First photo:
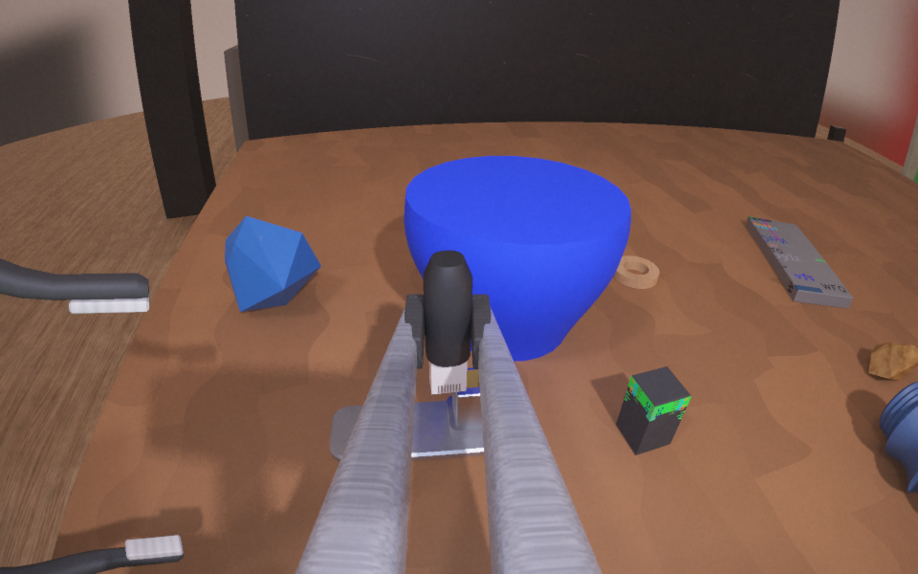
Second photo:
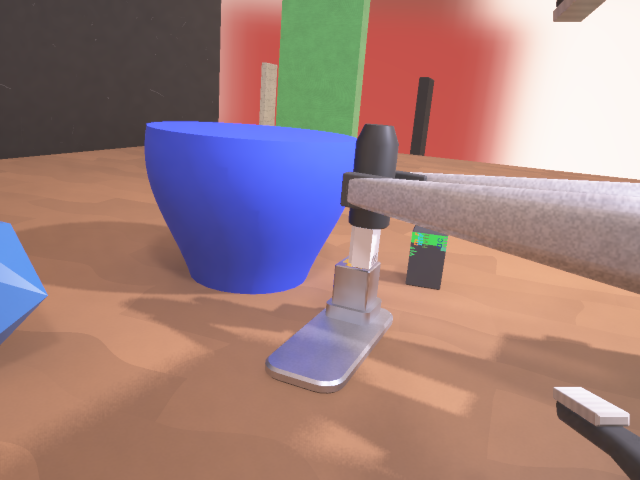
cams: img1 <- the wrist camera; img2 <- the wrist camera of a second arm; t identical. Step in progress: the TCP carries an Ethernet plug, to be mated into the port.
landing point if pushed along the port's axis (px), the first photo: (447, 393)
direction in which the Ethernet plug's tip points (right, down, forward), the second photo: [-0.08, 0.96, 0.28]
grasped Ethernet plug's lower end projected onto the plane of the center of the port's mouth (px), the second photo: (363, 273)

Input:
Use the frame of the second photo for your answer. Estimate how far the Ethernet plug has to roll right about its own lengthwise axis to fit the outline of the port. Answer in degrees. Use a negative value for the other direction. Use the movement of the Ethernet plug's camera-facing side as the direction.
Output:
-2.7
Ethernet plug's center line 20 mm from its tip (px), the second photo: (370, 210)
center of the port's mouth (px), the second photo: (358, 263)
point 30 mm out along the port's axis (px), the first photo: (478, 312)
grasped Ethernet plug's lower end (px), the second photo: (364, 263)
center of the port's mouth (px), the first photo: (475, 380)

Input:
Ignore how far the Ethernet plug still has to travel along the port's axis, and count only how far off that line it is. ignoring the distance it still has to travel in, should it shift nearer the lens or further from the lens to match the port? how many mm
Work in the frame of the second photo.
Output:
further from the lens, 11.6 mm

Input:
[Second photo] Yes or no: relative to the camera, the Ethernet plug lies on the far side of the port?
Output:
No
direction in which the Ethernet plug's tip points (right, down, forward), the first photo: [-0.01, 0.84, 0.55]
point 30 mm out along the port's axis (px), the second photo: (366, 187)

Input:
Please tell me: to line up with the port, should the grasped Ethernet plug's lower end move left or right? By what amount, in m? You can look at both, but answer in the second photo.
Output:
0.0023 m left

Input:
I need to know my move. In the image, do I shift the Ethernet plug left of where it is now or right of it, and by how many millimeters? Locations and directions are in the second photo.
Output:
Left of it, 2.3 mm
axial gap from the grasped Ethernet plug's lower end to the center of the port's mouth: 0.0036 m
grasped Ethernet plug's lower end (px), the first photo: (447, 386)
